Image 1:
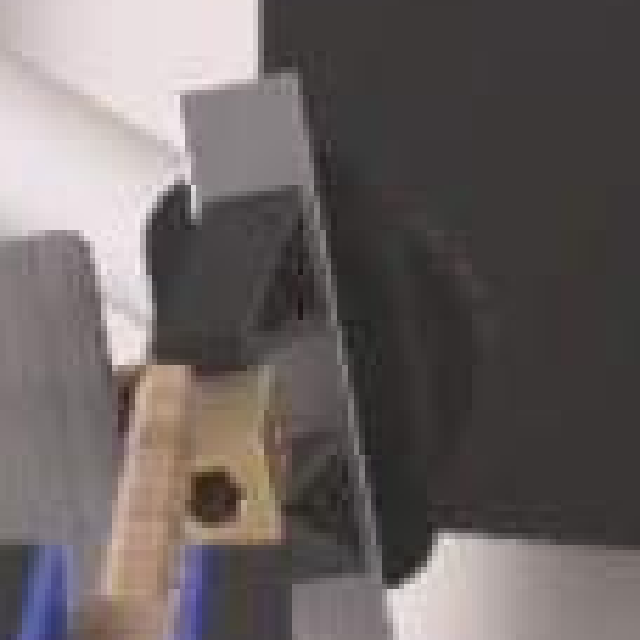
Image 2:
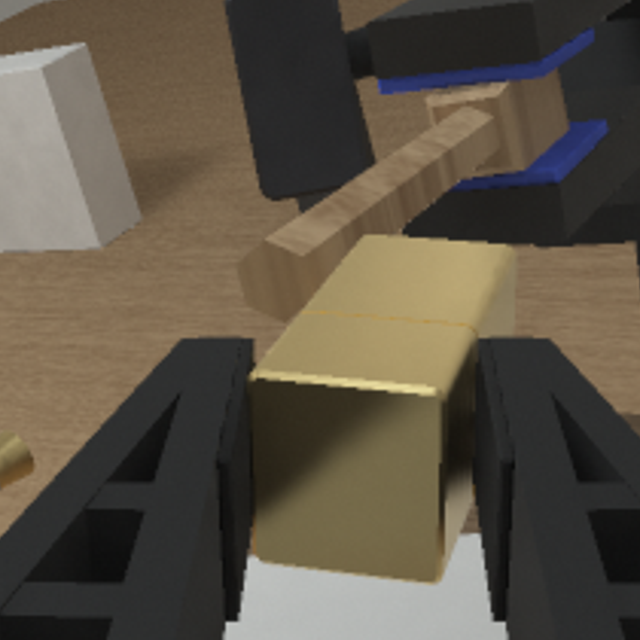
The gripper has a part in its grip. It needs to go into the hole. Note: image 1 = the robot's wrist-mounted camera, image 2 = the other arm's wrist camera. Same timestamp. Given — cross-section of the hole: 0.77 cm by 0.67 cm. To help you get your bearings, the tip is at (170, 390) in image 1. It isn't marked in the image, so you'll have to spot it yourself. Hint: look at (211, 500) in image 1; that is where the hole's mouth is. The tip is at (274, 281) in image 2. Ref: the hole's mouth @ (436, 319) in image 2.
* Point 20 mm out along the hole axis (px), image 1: (197, 564)
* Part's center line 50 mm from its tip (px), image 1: (135, 614)
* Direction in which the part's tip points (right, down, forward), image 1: [0.00, -0.44, 0.90]
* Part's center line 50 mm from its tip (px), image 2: (459, 144)
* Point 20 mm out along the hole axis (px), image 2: (478, 244)
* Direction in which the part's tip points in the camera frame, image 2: [-0.36, 0.34, -0.87]
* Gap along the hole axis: 0.6 mm
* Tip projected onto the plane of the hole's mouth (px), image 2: (272, 284)
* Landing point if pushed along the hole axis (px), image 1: (170, 388)

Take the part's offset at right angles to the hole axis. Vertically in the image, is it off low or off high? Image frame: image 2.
High

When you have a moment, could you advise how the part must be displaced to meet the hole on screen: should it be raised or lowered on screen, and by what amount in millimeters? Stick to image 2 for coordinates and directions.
Lowered, 1.9 mm

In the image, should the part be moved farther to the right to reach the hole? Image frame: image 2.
Yes

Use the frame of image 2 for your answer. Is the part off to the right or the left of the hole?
It's off to the left.

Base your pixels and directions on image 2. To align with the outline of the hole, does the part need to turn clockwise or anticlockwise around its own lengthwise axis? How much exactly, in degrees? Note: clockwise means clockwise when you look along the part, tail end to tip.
Anticlockwise, 13.6°

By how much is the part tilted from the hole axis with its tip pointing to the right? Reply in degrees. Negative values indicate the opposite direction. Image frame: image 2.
-7.3

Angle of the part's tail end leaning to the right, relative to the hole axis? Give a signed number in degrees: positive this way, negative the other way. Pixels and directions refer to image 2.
7.3

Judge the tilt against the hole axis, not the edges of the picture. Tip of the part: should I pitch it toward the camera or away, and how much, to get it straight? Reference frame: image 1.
Away, 6.6°

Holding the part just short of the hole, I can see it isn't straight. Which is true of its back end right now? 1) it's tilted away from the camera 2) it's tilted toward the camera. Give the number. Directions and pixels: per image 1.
1
